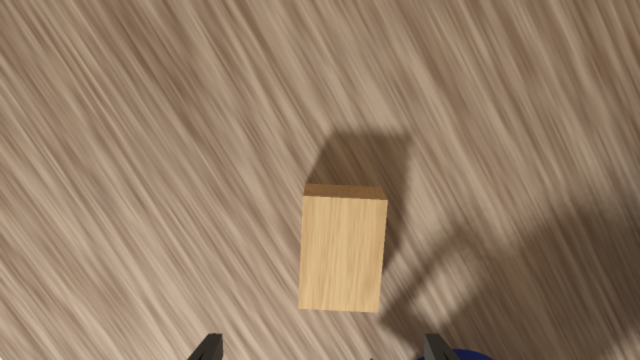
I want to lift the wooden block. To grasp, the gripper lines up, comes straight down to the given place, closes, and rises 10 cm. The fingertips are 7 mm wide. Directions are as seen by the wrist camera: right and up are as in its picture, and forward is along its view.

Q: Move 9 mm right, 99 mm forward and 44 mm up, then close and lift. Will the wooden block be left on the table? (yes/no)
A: yes

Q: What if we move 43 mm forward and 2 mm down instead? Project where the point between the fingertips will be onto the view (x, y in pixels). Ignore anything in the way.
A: [322, 308]

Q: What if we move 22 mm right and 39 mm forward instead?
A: [383, 306]

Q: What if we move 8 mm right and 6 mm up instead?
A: [351, 322]

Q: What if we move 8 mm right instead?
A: [352, 344]

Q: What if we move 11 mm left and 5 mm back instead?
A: [281, 351]

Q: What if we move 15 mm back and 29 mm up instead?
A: [323, 245]

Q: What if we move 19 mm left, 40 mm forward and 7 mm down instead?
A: [268, 324]

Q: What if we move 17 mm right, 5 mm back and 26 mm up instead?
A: [388, 250]
